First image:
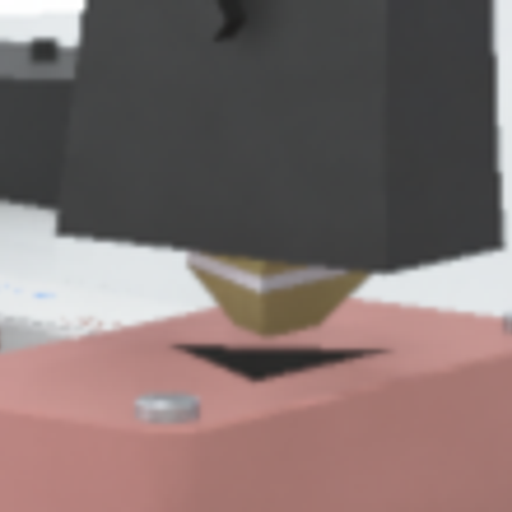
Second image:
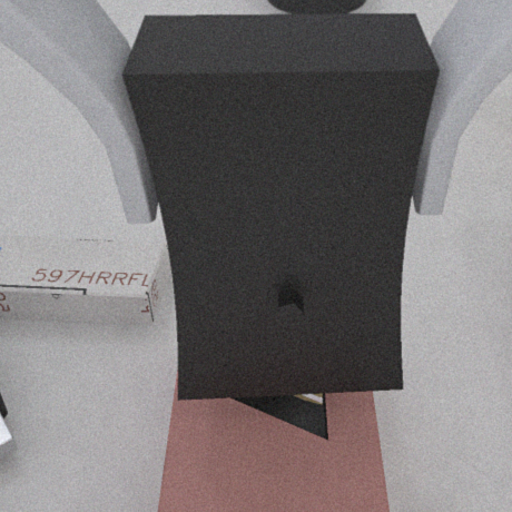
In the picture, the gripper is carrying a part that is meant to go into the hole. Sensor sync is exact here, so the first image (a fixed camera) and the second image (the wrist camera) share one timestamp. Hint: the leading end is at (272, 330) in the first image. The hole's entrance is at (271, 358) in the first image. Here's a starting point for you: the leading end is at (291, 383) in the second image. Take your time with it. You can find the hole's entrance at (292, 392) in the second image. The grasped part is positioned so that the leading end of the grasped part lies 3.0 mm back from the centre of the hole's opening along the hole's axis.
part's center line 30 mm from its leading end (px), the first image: (284, 36)
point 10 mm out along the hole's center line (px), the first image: (275, 262)
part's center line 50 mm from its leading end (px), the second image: (286, 183)
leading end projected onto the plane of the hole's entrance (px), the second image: (292, 392)
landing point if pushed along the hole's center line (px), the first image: (271, 358)
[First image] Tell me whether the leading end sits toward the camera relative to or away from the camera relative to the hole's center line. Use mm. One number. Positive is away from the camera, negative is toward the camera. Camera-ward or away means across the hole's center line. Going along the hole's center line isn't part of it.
0.0
